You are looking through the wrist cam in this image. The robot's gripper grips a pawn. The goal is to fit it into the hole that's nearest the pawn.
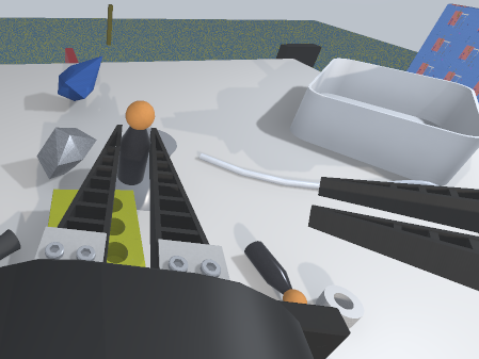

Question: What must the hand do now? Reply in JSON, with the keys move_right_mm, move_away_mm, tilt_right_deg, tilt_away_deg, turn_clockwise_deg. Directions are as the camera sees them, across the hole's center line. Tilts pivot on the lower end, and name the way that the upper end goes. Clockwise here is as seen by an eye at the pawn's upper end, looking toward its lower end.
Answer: {"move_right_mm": -3.4, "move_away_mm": -5.2, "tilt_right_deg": -2, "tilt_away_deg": 10, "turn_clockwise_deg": 0}
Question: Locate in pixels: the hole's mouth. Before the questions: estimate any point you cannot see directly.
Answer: (115, 252)
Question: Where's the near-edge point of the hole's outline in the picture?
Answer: (114, 263)
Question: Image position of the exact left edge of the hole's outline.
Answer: (102, 250)
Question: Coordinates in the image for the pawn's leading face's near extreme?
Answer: (129, 185)
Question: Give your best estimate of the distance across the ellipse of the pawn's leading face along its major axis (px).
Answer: 25 px
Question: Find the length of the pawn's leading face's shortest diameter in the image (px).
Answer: 19 px
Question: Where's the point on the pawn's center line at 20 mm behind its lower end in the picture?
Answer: (135, 146)
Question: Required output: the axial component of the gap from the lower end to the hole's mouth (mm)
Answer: 53.2 mm
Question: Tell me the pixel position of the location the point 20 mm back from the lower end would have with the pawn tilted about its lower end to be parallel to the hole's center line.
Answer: (134, 141)
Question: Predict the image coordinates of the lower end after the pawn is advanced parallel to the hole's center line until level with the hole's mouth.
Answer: (122, 245)
